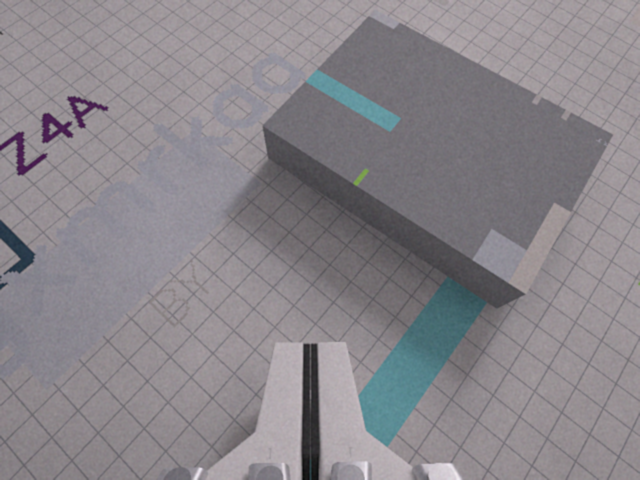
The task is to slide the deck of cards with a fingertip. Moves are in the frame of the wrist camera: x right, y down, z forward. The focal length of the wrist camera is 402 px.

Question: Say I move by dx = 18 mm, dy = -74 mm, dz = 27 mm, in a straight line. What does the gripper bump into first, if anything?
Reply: The deck of cards
